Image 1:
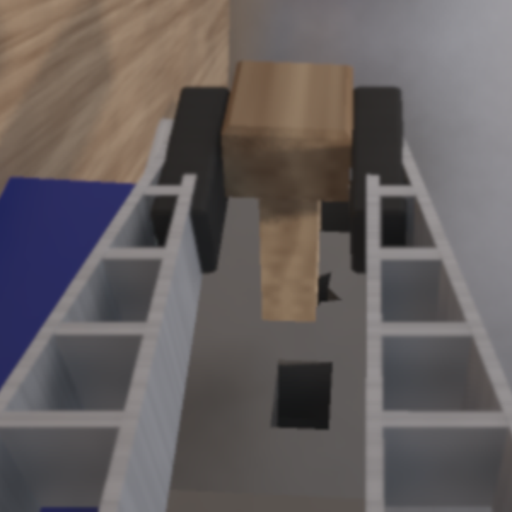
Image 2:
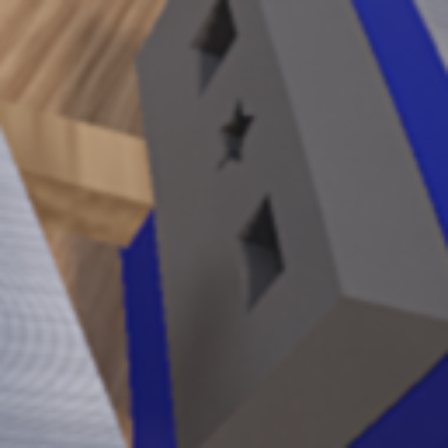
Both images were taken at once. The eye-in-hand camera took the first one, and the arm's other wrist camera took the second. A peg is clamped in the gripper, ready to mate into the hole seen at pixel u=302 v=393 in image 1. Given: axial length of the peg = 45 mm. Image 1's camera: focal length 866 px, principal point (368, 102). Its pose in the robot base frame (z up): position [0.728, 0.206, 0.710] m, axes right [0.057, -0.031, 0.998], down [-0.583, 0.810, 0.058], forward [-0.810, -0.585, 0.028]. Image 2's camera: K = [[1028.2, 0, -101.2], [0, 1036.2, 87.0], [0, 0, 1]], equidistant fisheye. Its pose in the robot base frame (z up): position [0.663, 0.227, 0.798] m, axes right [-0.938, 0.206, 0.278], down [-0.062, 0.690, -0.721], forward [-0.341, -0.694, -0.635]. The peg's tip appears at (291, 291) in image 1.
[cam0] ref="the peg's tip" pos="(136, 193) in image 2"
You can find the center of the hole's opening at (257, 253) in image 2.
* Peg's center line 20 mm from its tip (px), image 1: (291, 212)
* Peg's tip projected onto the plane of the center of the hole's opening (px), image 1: (290, 353)
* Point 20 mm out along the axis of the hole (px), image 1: (304, 324)
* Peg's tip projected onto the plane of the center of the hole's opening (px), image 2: (239, 221)
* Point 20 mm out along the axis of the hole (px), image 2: (136, 221)
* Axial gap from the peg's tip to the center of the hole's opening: 18 mm
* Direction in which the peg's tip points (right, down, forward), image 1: [-0.05, 0.80, 0.59]
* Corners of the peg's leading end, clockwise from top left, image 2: (145, 140), (154, 204), (126, 247), (120, 182)

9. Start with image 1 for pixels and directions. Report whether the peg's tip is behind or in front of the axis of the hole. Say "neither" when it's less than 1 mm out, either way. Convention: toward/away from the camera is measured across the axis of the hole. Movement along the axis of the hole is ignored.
Behind

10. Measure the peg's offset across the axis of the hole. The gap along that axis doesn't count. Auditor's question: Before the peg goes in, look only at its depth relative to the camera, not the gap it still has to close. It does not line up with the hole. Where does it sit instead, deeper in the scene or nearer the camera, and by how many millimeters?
Deeper in the scene, 9 mm

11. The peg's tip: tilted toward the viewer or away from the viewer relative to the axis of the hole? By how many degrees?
0 degrees

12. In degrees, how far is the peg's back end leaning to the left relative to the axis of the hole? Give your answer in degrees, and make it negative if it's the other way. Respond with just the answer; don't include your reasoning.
1

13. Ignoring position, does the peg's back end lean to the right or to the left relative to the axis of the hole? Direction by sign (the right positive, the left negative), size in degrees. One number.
-1
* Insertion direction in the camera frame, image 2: [0.96, 0.27, 0.11]
